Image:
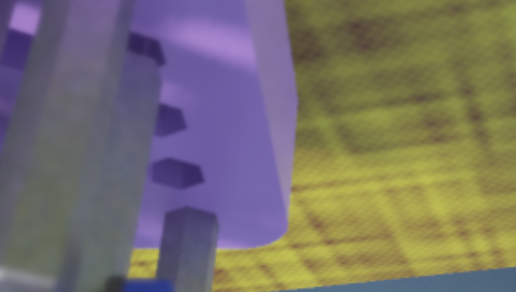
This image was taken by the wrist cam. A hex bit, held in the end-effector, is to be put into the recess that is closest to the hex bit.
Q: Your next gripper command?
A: It's lined up and straight, so slide it straight in.
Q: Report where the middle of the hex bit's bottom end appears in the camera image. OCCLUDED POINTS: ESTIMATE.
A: (126, 67)
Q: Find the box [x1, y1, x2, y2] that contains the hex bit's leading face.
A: [95, 48, 157, 85]
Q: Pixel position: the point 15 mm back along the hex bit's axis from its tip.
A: (104, 174)
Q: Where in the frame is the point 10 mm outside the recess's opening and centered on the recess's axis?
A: (115, 120)
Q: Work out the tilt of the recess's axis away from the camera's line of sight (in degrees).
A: 54
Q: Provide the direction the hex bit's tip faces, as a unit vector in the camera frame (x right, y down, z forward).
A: [0.01, -0.83, 0.56]
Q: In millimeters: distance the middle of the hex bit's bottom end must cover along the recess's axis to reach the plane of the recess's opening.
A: 2.4 mm
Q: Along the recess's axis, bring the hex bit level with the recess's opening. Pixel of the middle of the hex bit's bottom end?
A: (130, 51)
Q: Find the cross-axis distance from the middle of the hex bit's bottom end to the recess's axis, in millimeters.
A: 0.1
